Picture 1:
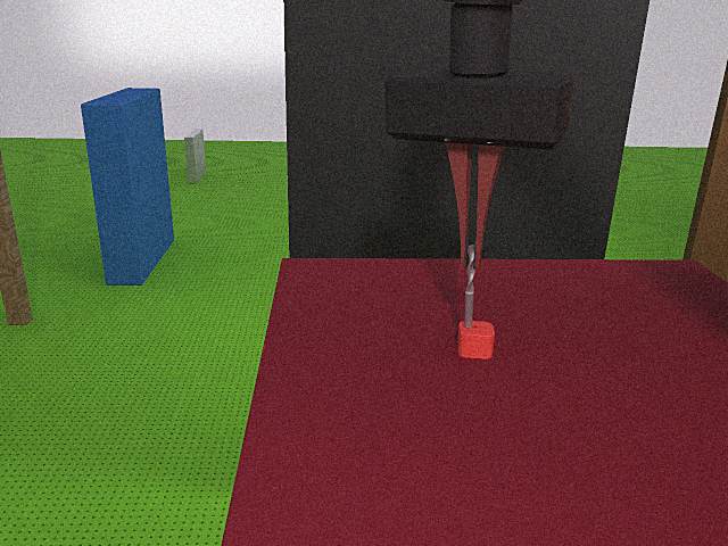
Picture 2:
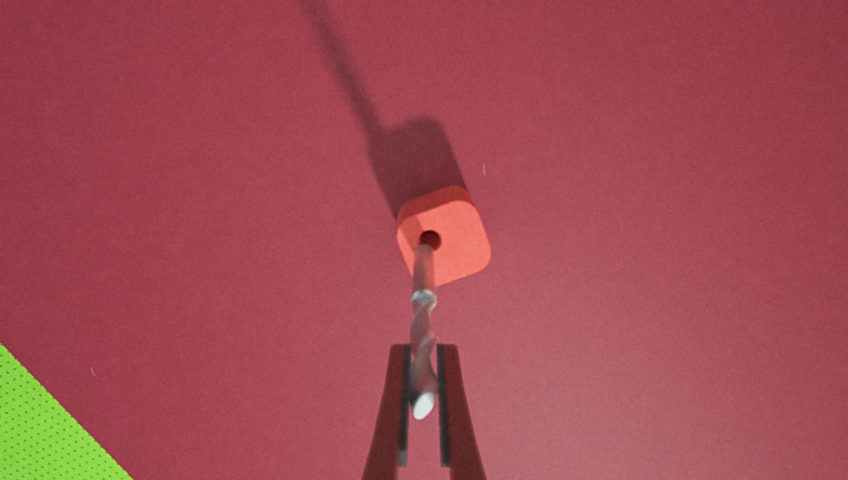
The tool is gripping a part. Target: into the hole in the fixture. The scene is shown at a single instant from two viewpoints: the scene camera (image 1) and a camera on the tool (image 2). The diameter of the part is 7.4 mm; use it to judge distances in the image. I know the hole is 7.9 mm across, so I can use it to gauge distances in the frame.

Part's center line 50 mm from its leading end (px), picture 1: (470, 276)
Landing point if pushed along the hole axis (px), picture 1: (468, 327)
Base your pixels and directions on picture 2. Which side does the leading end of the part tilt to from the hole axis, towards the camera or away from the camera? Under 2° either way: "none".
Towards
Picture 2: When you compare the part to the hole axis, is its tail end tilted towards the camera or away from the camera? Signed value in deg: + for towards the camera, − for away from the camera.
-3
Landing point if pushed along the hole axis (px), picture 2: (423, 252)
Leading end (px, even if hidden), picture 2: (424, 252)
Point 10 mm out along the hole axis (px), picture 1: (472, 316)
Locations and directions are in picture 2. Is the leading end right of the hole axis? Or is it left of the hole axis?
Left
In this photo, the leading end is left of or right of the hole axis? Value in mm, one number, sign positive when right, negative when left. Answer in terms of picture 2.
-3
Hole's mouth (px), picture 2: (430, 240)
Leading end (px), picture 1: (468, 327)
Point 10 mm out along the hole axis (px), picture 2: (431, 250)
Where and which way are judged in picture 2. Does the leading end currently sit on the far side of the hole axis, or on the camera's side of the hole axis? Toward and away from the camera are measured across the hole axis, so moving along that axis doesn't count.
Far side
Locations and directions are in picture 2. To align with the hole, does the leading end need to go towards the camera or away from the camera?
Towards
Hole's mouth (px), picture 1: (471, 325)
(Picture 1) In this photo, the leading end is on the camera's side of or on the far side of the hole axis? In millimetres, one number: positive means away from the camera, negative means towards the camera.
-4
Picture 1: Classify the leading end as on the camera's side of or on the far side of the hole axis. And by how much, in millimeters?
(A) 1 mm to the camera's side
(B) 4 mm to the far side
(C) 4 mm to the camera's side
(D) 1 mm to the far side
C
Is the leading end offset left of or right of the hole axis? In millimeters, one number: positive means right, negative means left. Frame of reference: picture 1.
-3
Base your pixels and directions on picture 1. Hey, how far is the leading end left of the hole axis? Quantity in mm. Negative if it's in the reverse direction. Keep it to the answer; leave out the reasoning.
3
